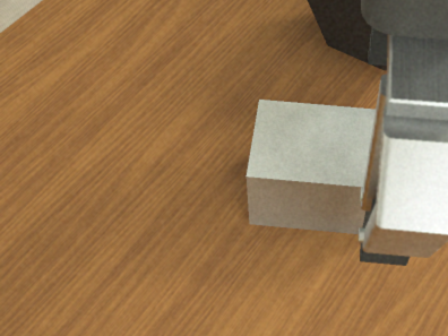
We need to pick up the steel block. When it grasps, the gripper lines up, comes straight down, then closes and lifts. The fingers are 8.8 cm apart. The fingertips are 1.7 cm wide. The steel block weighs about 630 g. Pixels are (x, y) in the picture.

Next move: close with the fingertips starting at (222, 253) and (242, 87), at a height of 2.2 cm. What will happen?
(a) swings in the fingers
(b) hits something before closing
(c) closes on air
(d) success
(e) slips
e
